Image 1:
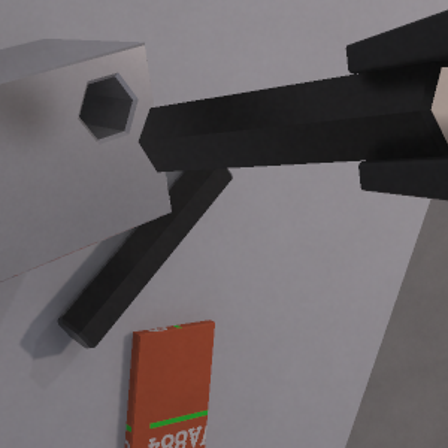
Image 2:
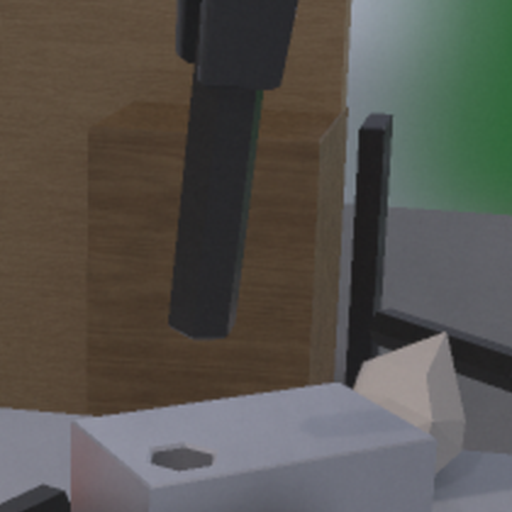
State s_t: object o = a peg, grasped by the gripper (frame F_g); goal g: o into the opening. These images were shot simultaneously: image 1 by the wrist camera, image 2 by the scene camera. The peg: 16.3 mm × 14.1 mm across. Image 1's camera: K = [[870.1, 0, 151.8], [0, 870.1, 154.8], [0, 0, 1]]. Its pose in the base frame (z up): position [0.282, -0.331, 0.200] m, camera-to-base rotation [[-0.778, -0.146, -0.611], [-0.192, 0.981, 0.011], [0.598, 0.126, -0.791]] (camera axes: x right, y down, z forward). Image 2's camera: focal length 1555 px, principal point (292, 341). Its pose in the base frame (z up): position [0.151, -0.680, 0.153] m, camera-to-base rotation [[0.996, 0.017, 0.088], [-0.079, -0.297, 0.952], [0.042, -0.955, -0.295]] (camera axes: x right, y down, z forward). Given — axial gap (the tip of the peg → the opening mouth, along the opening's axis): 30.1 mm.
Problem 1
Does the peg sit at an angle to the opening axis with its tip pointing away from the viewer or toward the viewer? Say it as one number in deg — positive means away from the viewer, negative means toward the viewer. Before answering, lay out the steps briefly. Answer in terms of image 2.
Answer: If it were straight, the peg would be seen about 73° from end-on
It's seen about 64° from end-on
Its tail end leans 73 - 64 = 9° toward the viewer, so its tip points away from the viewer
Final answer: +9
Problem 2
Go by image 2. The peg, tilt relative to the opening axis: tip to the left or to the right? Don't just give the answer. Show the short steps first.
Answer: Tip at (201, 328)
50 mm back along its center line: (224, 123)
If it were straight, that would be at (206, 113)
The difference has a component of 17.2 px to the right
At about 4.53 px/mm, that's 17.2 / 4.53 = 3.8 mm
Its tail end leans asin(3.8 / 50) = 4° that way, so its tip points to the left
Final answer: Left
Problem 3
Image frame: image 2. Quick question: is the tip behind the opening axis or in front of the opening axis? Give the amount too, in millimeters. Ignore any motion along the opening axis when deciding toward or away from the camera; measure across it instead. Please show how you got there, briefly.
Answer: Image 2: tip at (201, 328), opening at (182, 456)
Image 1: tip at (165, 138), opening at (108, 108)
Let g be the gap along the axis, d the offset away from image 2's camera, and s the offset to the right in image 2
s ≈ 3.8 mm
In image 2 it looks 29.8 mm out along the axis: 0.93 g + 0.37 d = 29.8
In image 1 it looks 4.8 mm across the axis (down is positive): 1.0 d - 0.08 s = 4.8
Solving: g = 30.0 mm, d = 5.1 mm
Final answer: Behind, 5.1 mm
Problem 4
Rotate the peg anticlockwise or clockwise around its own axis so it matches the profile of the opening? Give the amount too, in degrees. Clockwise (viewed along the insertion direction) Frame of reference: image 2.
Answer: Anticlockwise, 11 deg
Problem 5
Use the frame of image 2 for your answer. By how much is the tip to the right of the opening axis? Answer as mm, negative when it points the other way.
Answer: +3.8
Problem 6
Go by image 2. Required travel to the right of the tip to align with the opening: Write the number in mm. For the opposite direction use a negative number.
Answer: -3.8
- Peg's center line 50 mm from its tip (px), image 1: (331, 120)
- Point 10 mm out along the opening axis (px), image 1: (131, 111)
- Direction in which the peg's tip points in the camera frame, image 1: [-0.56, 0.05, 0.82]
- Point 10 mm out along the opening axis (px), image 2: (183, 416)
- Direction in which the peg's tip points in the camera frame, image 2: [-0.13, 0.89, 0.44]
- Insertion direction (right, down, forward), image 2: [-0.04, 0.95, 0.29]
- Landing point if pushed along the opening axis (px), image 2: (198, 448)
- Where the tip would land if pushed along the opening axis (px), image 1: (92, 125)
